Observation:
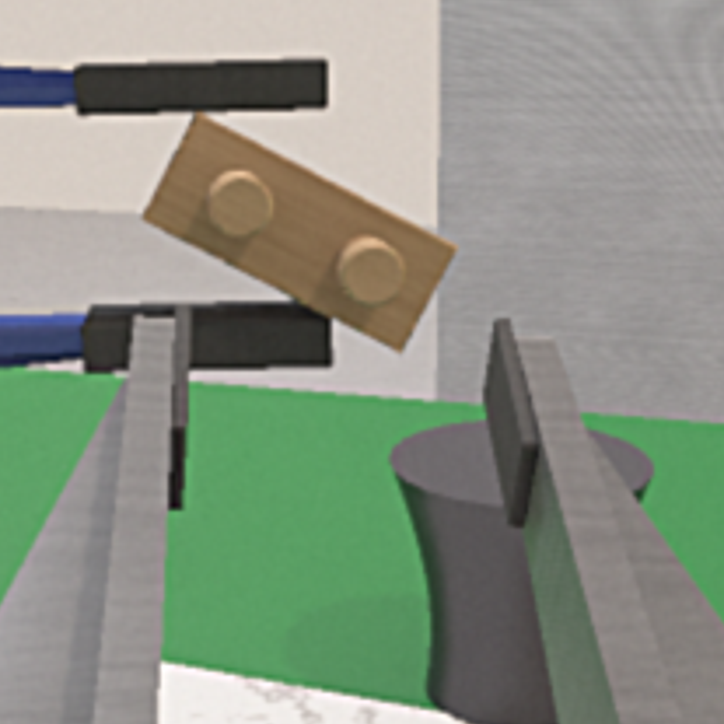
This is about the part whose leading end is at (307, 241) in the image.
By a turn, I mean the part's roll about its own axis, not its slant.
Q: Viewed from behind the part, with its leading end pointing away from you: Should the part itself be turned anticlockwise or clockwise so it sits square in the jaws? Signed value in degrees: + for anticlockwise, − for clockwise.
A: -29

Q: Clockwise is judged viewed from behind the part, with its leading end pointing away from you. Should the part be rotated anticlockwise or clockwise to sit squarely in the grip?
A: Clockwise

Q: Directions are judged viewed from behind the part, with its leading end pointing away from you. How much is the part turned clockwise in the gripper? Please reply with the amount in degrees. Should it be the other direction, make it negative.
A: -29
